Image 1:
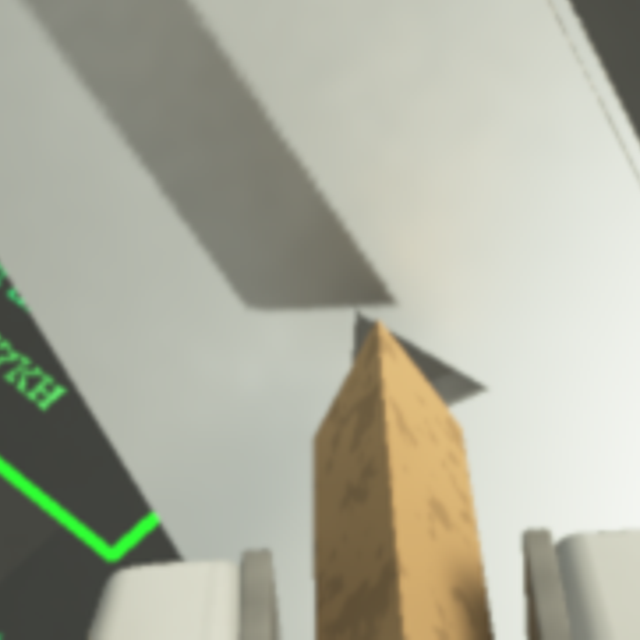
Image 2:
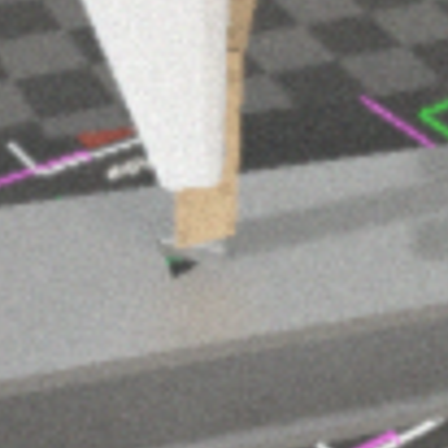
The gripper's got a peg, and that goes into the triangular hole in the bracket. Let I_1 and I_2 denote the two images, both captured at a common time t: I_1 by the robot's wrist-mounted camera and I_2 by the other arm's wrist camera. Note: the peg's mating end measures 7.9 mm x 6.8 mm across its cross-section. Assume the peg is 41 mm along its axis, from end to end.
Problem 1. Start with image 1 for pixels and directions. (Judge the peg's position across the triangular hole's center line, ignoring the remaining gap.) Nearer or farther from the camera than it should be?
nearer

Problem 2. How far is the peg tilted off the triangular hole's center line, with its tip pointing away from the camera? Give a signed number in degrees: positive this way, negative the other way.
1

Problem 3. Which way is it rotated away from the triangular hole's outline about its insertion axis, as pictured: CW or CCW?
CW

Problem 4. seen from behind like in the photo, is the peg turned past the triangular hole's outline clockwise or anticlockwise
clockwise

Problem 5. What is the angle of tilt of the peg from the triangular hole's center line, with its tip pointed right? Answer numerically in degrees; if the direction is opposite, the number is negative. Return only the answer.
-1

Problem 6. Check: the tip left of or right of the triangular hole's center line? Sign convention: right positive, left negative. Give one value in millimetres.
-0.6

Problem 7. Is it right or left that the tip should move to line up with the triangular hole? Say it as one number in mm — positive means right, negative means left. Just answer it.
0.6
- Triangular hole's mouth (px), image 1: (395, 383)
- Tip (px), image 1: (383, 391)
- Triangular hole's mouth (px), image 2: (183, 255)
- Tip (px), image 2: (198, 233)
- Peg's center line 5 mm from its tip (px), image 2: (199, 200)
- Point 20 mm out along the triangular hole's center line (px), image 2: (183, 117)
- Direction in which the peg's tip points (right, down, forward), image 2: [-0.06, 0.75, 0.66]
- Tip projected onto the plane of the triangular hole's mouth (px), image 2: (198, 253)
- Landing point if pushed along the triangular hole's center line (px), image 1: (382, 355)

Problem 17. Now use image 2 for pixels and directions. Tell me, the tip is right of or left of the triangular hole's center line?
Right

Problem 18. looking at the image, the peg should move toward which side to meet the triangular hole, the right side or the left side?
the left side
